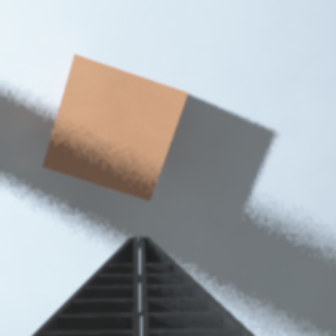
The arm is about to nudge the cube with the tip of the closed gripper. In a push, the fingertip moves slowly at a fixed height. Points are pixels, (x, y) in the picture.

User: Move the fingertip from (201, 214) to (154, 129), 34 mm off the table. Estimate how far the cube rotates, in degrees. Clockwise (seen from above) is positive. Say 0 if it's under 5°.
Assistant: -20
